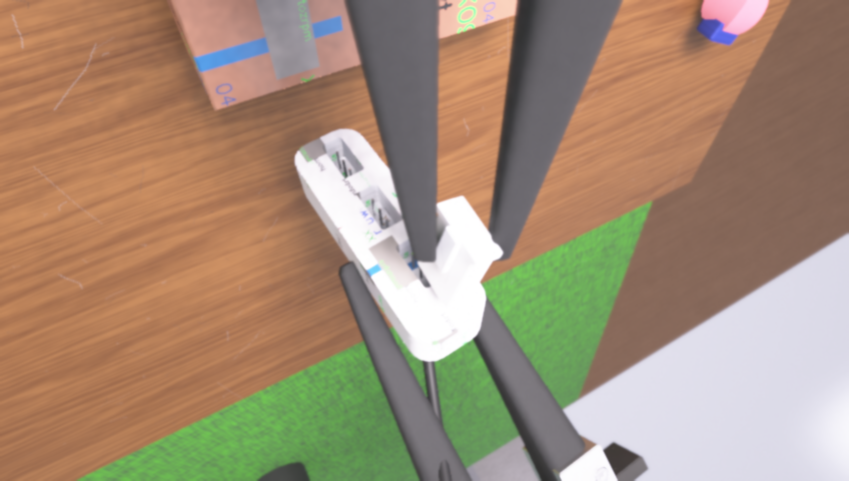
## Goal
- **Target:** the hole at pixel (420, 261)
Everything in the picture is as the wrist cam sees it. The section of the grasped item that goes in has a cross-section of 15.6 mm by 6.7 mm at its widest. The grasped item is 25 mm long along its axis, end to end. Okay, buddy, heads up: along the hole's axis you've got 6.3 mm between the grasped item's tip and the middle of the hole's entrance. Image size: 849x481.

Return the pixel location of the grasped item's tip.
(441, 281)
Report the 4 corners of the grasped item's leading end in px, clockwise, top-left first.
(416, 262), (437, 254), (467, 301), (446, 310)
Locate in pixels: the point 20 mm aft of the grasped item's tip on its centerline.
(463, 239)
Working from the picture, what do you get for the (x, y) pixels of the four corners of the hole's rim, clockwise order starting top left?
(394, 247), (416, 234), (447, 276), (425, 289)
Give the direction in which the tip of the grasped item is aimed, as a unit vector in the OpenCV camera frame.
[-0.23, 0.56, 0.80]
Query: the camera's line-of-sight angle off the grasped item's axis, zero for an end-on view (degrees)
34°
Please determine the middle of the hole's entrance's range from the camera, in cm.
15.4 cm
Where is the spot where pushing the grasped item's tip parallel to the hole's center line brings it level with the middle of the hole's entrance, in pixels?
(441, 292)
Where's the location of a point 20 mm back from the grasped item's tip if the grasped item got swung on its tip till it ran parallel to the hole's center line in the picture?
(443, 242)
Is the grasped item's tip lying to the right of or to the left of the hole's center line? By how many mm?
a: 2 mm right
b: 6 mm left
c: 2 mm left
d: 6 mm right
d
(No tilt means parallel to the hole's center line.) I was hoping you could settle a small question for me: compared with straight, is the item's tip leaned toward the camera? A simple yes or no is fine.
Yes
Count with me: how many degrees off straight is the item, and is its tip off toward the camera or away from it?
4 degrees, toward the camera.
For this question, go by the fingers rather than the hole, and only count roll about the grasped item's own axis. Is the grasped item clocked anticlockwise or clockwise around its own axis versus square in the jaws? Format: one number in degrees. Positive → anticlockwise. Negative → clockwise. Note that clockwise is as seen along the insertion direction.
29
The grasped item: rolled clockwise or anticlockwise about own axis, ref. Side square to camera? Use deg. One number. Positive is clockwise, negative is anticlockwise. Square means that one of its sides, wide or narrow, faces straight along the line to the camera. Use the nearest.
35
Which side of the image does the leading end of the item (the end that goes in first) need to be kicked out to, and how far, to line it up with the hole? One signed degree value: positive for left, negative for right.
-14°
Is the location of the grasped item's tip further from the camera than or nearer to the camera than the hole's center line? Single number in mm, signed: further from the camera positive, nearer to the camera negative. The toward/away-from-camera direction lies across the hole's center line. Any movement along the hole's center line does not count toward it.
-10
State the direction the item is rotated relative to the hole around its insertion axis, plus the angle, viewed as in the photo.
clockwise, 3°
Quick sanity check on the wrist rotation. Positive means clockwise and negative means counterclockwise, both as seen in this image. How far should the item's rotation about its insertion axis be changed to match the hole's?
-3°
